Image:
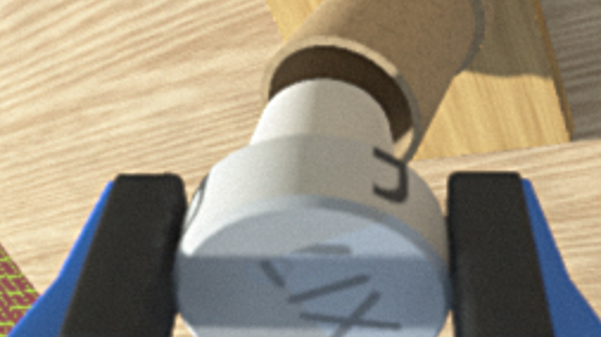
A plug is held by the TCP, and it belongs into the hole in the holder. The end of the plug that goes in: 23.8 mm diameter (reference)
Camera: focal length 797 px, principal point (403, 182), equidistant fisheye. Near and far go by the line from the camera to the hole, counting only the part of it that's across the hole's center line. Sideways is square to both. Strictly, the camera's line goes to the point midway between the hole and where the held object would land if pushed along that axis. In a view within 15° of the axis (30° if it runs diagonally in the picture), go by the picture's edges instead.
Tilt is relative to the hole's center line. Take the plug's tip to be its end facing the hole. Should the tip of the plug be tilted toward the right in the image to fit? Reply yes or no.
yes
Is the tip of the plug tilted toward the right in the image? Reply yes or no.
no
